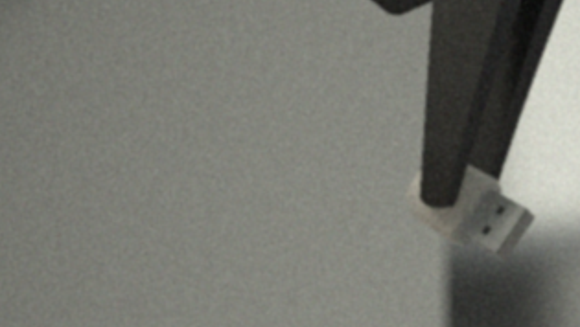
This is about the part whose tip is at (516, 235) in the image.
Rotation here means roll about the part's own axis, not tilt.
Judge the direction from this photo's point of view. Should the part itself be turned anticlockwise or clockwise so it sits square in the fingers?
Anticlockwise

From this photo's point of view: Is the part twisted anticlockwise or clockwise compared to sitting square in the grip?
Clockwise

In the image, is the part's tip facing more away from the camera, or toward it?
Toward

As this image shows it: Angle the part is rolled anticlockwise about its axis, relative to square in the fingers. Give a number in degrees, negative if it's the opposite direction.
-8.7
